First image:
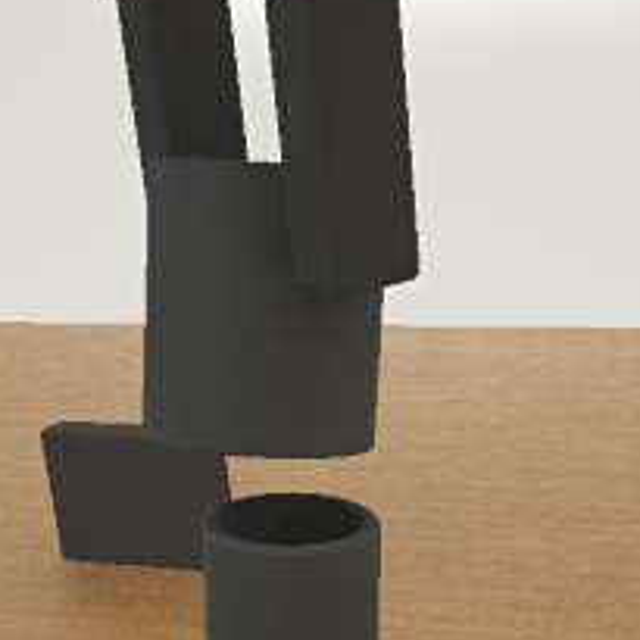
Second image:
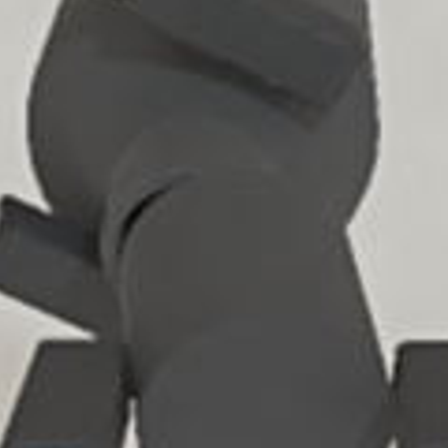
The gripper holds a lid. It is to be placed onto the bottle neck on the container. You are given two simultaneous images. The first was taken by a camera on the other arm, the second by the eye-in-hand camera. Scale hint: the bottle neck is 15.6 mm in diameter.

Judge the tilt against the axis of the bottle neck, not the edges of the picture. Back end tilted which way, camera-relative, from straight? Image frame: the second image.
Away from the camera.

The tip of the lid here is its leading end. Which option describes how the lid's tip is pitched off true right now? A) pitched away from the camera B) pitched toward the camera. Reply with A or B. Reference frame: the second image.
B

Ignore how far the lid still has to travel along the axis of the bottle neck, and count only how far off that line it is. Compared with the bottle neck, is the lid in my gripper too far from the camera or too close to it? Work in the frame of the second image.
It's too close to the camera.

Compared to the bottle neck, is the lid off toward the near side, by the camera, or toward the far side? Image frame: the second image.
Toward the near side, 1 mm.

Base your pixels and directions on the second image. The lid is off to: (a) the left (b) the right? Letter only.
b

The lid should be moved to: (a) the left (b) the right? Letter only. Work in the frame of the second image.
a

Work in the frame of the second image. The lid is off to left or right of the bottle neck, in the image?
Right

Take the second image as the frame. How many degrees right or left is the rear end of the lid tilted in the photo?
8° right.
